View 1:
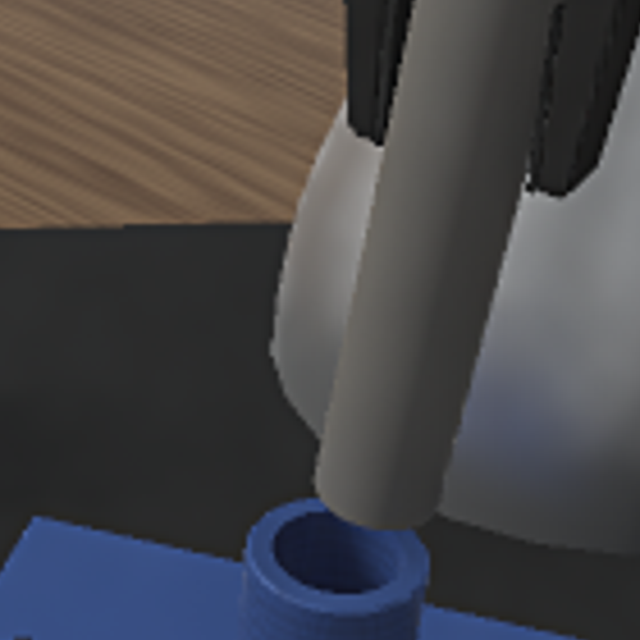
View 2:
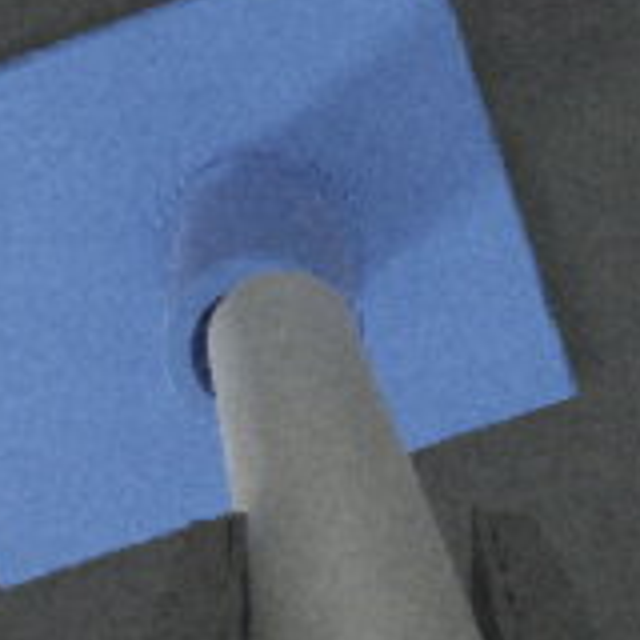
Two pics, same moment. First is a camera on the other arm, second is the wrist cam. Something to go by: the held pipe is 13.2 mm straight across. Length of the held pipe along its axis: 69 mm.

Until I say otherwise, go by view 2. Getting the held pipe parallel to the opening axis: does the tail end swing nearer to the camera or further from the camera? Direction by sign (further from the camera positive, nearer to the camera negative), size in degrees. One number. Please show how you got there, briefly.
If it were straight, the held pipe would be seen about 23° from end-on
It's seen about 24° from end-on
Its tail end leans 24 - 23 = 1° further from the camera, so its tip points nearer to the camera
So: -1

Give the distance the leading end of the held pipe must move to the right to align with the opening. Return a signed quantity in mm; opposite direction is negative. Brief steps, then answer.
Tip at (282, 339), opening at (264, 351)
Gap along the axis ≈ 6.6 mm
Pushed straight in, it lands at (279, 312)
Its miss has a component of 18.1 px to the right
Scale that way ≈ 10.75 px/mm
Offset = 18.1 / 10.75 = 1.7 mm
So: -1.7

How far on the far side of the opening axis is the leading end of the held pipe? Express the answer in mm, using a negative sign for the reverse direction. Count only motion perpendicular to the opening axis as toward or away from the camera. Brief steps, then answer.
View 2: tip at (282, 339), opening at (264, 351)
View 1: tip at (377, 488), opening at (338, 551)
Let g be the gap along the axis, d the offset away from view 2's camera, and s the offset to the right in view 2
s ≈ 1.7 mm
In view 2 it looks -0.9 mm out along the axis: 0.39 g + 0.92 d - 0.01 s = -0.9
In view 1 it looks 6.9 mm out along the axis: 0.79 g - 0.56 d - 0.25 s = 6.9
Solving: g = 6.6 mm, d = -3.8 mm
So: -3.8

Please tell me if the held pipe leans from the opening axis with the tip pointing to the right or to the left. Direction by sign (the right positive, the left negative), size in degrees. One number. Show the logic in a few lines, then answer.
Tip at (282, 339)
30 mm back along its center line: (327, 502)
If it were straight, that would be at (294, 502)
The difference has a component of 33.0 px to the right
At about 14.08 px/mm, that's 33.0 / 14.08 = 2.3 mm
Its tail end leans asin(2.3 / 30) = 4° that way, so its tip points to the left
So: -4
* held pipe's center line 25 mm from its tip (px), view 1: (424, 287)
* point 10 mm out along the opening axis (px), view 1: (348, 473)
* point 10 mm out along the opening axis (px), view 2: (266, 396)
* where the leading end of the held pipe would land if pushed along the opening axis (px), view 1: (369, 539)
